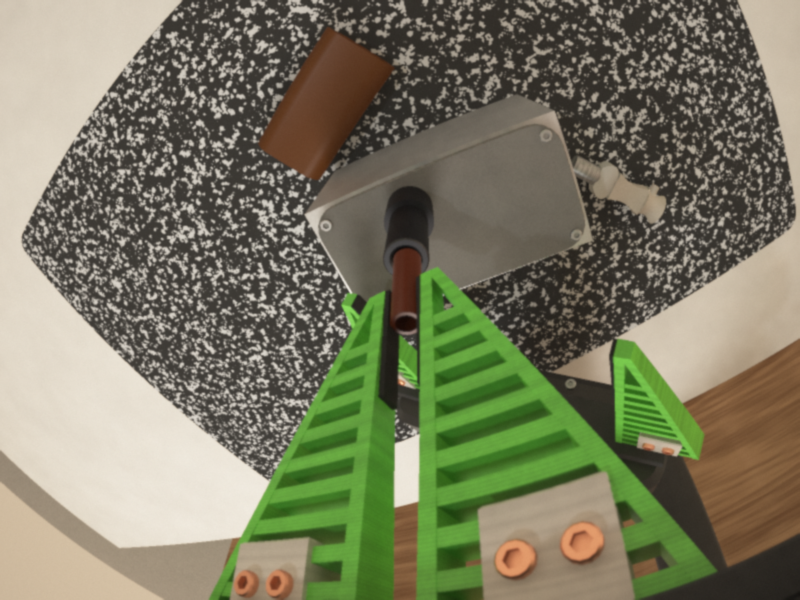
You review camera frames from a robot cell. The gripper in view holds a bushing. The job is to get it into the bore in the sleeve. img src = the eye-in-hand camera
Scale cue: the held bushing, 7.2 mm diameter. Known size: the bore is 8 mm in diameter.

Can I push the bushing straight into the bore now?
No. Swing the bushing's tail end 8.6° toward the camera, pivoting on its tip. Shift the bushing 4.6 mm away from the camera. Then guide it straight in.
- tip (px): (407, 259)
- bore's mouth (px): (406, 260)
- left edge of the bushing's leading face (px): (393, 259)
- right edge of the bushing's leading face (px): (421, 260)
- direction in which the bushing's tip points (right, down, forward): [0.02, -0.65, 0.76]
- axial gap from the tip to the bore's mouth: 9.0 mm
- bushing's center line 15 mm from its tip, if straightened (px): (405, 288)
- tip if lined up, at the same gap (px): (404, 275)
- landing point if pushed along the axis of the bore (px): (408, 245)
